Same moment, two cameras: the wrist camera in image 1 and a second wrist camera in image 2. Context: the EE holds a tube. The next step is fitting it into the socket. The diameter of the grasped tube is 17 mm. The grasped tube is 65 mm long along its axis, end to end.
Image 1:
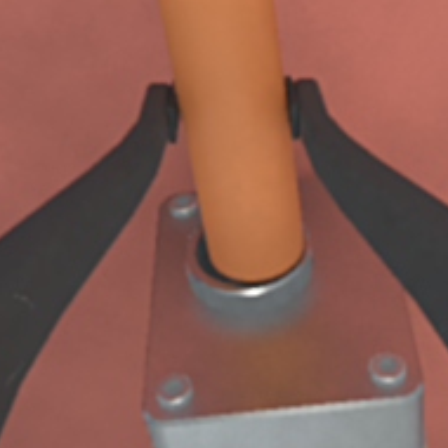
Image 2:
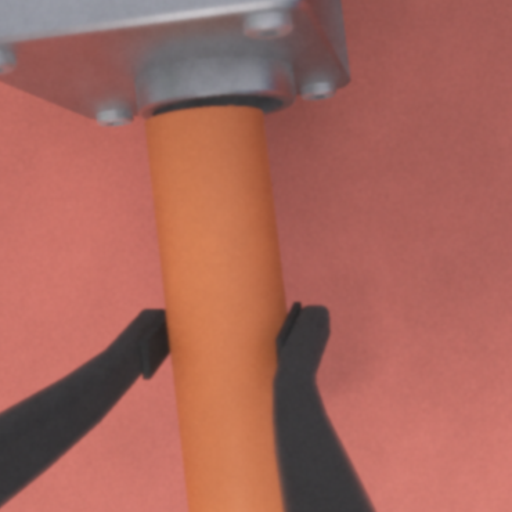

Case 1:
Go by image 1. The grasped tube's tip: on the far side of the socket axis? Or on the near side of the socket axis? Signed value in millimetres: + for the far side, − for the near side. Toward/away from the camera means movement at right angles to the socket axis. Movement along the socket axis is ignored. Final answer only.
-2
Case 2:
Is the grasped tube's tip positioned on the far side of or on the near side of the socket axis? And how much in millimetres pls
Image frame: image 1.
2 mm to the near side
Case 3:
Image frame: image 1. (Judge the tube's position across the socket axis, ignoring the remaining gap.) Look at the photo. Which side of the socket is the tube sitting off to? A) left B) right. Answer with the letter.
B
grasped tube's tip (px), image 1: (256, 245)
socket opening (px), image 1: (246, 246)
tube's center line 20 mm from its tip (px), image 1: (242, 158)
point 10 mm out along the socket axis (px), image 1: (239, 204)
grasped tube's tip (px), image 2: (204, 118)
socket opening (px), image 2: (218, 109)
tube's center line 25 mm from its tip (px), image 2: (224, 288)
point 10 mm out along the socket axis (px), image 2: (226, 176)
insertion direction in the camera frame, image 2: [-0.13, -0.99, 0.06]
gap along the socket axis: 1 mm
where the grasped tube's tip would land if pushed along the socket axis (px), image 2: (203, 109)
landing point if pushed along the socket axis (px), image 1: (257, 250)
